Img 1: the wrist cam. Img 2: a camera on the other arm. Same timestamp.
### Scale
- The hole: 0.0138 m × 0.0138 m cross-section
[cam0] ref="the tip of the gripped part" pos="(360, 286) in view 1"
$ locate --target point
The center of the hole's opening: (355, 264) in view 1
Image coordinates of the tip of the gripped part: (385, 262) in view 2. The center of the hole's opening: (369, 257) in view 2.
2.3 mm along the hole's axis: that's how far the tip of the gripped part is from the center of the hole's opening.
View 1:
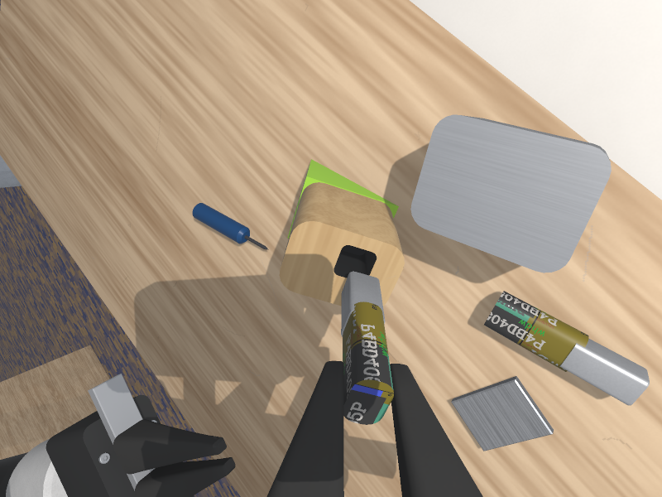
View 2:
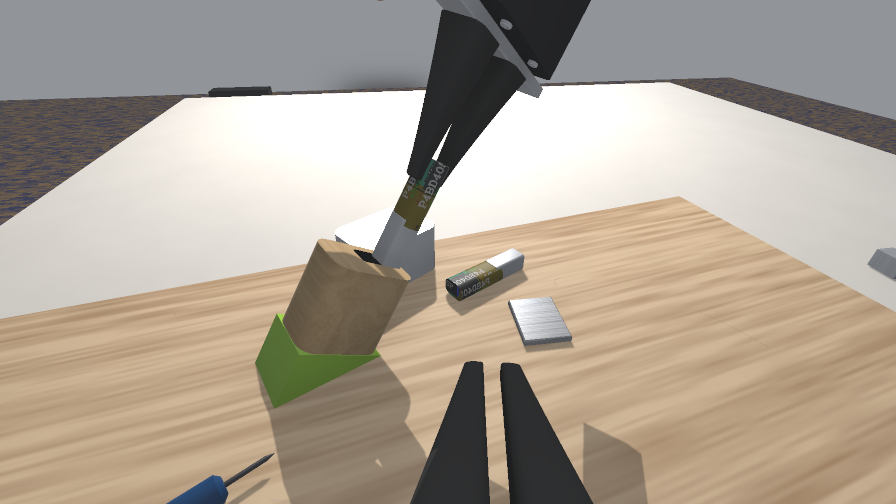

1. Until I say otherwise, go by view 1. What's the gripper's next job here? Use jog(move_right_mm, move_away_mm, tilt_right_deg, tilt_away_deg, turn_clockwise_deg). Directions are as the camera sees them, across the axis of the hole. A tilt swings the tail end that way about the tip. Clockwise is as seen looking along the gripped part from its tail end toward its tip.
jog(-1.5, -8.7, 0, 0, 1)

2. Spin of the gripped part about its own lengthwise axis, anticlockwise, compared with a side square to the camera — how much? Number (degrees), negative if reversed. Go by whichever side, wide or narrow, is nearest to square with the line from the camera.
-22

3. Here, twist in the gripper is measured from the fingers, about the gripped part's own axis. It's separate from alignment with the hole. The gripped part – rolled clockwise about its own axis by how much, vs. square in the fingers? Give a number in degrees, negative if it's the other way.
15
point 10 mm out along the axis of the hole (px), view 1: (355, 278)
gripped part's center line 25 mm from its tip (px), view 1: (362, 328)
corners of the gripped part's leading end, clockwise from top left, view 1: (350, 270), (379, 278), (369, 302), (341, 294)
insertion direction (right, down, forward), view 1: [0.03, -0.46, 0.89]
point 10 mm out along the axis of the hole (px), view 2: (377, 239)
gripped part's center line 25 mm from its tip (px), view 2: (407, 216)
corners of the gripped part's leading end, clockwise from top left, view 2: (371, 254), (389, 258), (400, 269), (382, 265)
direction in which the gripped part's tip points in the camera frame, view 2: [-0.45, 0.88, 0.17]
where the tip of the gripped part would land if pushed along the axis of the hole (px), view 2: (383, 266)
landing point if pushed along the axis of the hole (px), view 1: (360, 283)
